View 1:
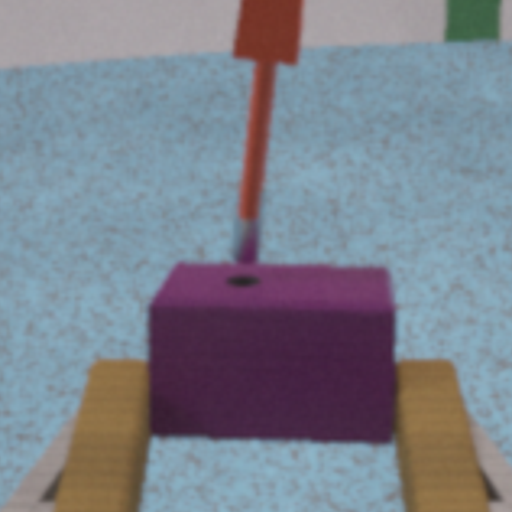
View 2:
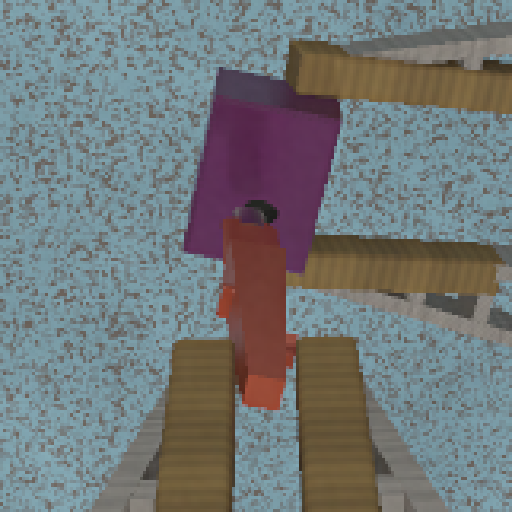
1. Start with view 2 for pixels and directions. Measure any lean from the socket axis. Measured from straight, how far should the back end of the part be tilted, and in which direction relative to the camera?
5.5°, away from the camera
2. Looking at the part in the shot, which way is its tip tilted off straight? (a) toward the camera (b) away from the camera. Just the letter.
b
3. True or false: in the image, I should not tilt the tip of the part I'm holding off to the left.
True
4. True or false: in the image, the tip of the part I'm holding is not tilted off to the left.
False
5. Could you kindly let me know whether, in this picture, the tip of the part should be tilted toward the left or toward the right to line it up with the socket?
The tip should be tilted toward the right.
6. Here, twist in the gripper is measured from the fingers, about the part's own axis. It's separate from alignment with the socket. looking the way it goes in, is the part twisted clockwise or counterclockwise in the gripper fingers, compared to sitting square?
clockwise
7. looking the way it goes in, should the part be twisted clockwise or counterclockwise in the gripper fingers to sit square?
counterclockwise
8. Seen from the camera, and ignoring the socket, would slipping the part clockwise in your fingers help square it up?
No
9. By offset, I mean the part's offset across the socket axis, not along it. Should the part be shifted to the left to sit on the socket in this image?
No
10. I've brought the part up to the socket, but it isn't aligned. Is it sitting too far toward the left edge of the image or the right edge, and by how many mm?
The left edge, 1.7 mm
